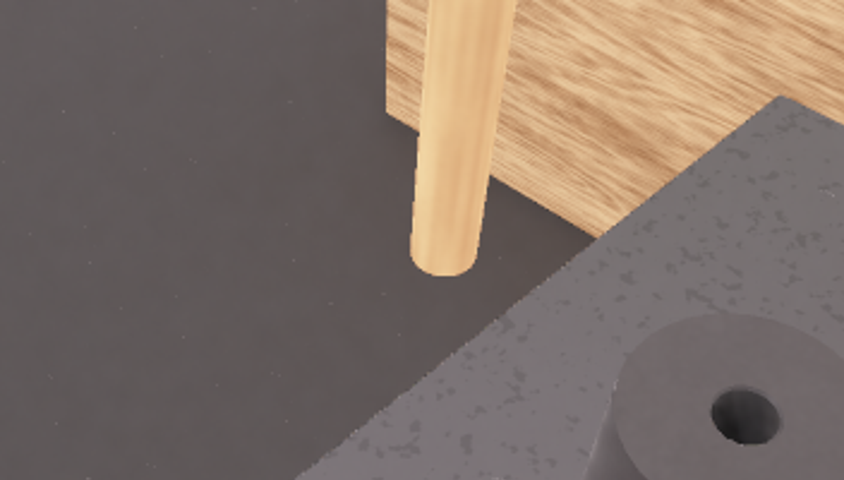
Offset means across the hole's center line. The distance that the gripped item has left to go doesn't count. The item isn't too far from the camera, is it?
Yes, it is.
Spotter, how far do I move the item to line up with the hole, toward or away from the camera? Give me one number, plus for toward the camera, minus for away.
+1.4 mm
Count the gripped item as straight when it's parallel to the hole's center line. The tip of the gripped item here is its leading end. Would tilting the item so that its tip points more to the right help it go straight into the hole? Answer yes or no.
yes
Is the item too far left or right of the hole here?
left
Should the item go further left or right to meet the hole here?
right
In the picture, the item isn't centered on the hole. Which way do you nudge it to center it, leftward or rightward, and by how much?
Rightward, 23.1 mm
